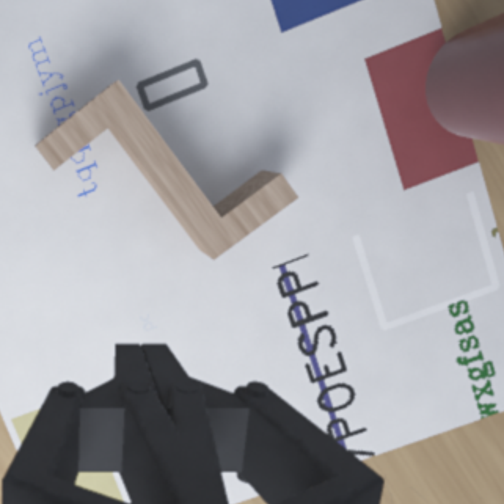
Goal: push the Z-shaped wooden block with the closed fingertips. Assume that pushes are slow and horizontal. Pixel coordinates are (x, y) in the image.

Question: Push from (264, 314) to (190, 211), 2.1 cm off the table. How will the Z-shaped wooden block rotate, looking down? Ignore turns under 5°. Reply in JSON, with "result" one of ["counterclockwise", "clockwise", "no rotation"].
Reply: {"result": "no rotation"}

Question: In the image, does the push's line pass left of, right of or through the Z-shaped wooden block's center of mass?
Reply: Through it

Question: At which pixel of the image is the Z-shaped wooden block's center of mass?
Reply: (161, 170)

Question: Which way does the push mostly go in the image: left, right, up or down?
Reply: up
